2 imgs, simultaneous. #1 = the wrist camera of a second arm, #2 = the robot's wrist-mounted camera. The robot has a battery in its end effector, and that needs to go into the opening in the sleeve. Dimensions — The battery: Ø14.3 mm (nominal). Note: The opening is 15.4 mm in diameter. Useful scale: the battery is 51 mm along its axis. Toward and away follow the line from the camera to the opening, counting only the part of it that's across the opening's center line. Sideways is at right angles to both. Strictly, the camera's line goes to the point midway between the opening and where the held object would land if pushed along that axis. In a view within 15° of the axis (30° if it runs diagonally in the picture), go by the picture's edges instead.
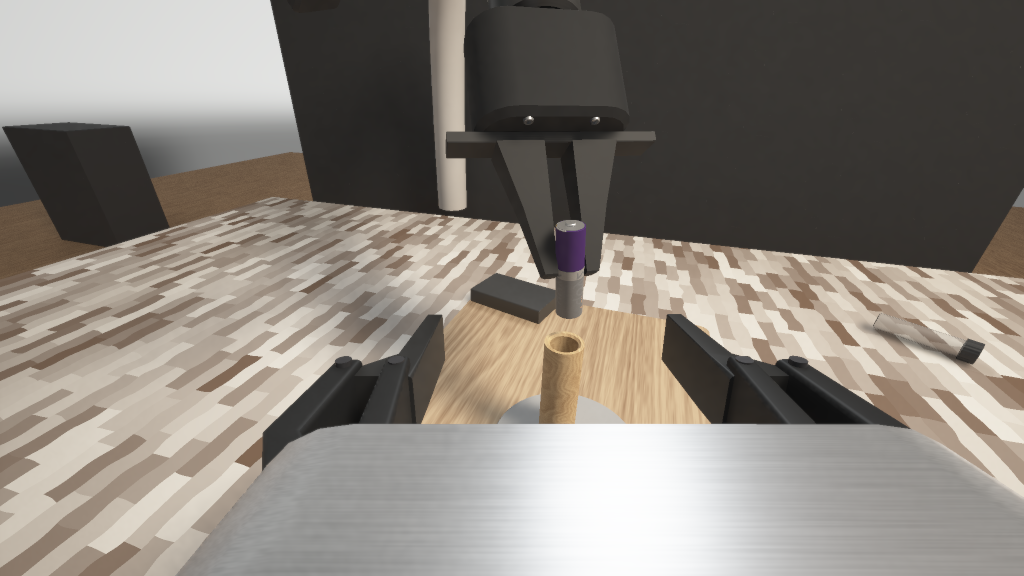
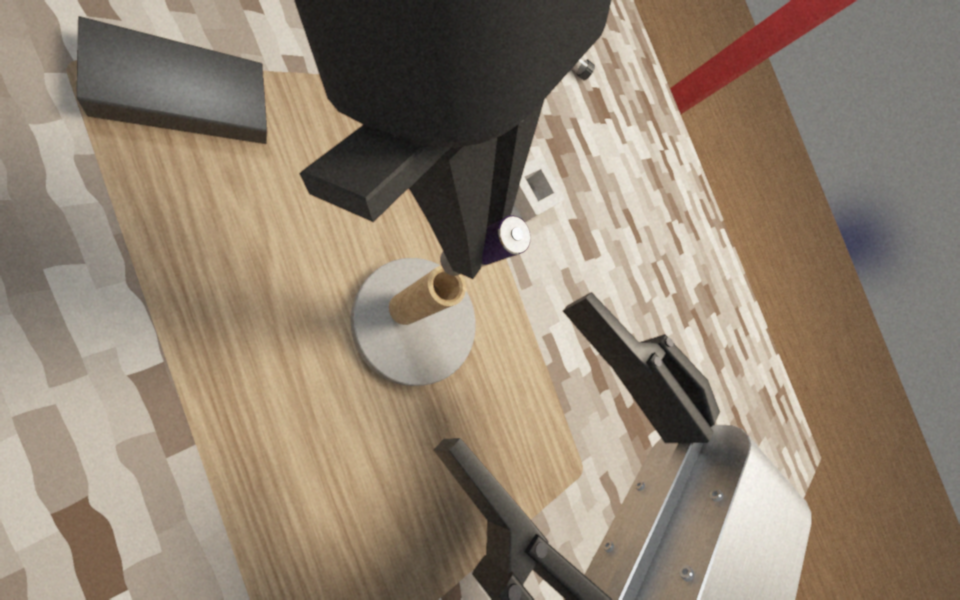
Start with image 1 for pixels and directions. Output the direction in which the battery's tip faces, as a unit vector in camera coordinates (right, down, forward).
[0.06, 0.85, 0.53]
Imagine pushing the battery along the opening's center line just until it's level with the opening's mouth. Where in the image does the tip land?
(566, 333)
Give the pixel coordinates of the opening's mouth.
(564, 342)
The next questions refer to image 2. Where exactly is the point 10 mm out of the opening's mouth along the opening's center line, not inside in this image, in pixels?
(456, 280)
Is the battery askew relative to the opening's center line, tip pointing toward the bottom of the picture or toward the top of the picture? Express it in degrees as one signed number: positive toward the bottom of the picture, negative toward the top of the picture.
-5
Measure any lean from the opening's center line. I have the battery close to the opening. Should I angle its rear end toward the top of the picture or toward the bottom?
Top
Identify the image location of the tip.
(453, 261)
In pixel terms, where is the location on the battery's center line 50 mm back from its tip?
(515, 234)
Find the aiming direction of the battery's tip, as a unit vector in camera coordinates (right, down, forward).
[-0.51, 0.10, 0.85]
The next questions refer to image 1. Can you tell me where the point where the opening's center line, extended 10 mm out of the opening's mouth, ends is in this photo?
(566, 326)
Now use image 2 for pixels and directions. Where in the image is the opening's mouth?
(447, 285)
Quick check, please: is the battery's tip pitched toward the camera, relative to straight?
No
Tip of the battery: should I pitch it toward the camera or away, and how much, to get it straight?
Toward, 4°
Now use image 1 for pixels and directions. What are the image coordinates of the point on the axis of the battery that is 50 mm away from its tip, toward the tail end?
(570, 225)
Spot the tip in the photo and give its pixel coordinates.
(568, 311)
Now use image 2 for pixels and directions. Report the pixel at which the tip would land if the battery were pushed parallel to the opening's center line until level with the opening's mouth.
(440, 269)
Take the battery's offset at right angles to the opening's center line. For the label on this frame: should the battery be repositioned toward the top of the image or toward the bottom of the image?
Bottom
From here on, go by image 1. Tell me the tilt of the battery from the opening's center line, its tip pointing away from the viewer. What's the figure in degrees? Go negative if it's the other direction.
5
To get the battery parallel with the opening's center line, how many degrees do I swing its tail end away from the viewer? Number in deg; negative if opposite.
5
